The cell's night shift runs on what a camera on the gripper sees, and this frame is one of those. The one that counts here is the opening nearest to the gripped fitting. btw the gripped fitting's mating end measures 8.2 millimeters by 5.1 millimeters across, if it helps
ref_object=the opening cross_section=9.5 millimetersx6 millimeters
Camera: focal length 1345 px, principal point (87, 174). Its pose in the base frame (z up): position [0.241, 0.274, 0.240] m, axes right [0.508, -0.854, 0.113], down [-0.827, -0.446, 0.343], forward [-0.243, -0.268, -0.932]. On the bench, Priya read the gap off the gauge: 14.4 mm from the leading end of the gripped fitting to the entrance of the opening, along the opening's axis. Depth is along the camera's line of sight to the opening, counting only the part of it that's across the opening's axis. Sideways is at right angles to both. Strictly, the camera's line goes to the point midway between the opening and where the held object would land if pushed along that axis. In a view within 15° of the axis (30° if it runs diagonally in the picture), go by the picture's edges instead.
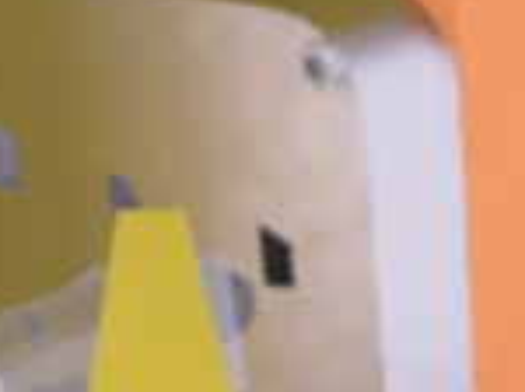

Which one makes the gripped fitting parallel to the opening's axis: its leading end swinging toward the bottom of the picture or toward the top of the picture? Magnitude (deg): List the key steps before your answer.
Leading end at (246, 293)
20 mm back along its center line: (111, 361)
If it were straight, that would be at (111, 361)
The difference has a component of 0.0 px toward the top of the picture
At about 9.32 px/mm, that's 0.0 / 9.32 = 0.0 mm
Its tail end leans asin(0.0 / 20) = 0° that way
So: 0°
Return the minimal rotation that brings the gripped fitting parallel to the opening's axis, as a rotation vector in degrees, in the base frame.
[0, 0, 0]
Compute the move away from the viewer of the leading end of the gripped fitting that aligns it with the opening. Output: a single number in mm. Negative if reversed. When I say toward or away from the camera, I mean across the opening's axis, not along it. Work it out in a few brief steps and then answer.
Leading end at (246, 293), opening at (277, 260)
Gap along the axis ≈ 14.4 mm
Pushed straight in, it lands at (333, 250)
Its miss has a component of 55.3 px toward the viewer
Scale that way ≈ 4.95 px/mm
Offset = 55.3 / 4.95 = 11.2 mm
So: 11.2
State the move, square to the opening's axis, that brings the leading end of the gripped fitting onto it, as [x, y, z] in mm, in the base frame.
[-6.7, 1.3, -9.0]
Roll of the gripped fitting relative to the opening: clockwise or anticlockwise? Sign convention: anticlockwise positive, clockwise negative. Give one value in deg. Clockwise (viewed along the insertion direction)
3
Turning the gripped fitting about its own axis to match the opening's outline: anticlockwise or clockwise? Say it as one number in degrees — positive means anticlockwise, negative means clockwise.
-3
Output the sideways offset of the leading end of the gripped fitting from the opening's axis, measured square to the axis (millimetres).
11.3
